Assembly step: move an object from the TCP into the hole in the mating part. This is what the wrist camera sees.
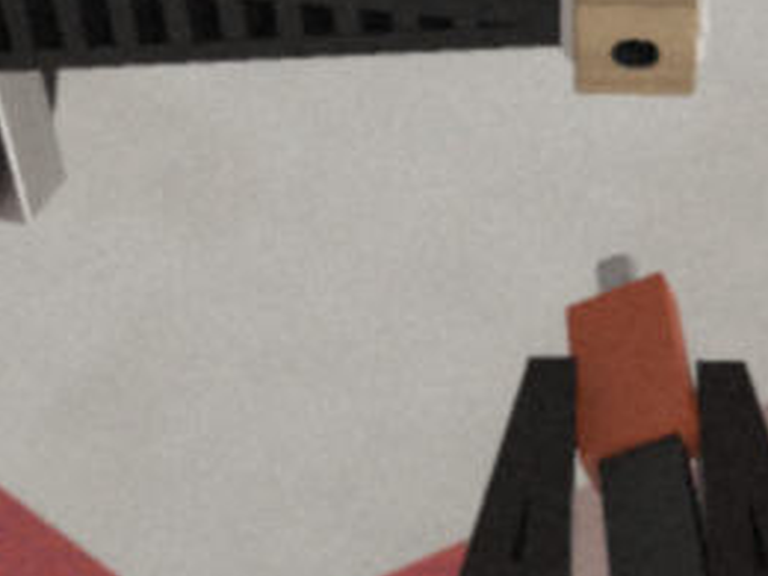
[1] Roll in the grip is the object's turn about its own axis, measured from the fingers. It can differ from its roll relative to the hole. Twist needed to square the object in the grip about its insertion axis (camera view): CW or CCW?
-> CW
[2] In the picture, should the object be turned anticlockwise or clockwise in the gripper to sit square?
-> clockwise
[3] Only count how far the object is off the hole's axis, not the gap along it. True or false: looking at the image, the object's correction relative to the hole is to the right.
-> True
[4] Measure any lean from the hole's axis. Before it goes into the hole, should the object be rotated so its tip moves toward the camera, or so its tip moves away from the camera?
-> It should be rotated so its tip moves toward the camera.
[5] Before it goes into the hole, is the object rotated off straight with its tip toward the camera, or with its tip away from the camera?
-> It's rotated with its tip away from the camera.
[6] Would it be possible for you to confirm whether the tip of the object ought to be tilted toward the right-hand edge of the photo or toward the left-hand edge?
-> It ought to be tilted toward the right-hand edge.
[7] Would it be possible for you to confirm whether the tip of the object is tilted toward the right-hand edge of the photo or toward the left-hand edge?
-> It is tilted toward the left-hand edge.
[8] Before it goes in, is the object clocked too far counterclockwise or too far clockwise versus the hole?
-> counterclockwise
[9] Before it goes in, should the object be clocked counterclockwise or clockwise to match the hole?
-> clockwise
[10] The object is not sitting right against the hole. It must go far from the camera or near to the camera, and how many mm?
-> Near to the camera, by 12.0 mm.
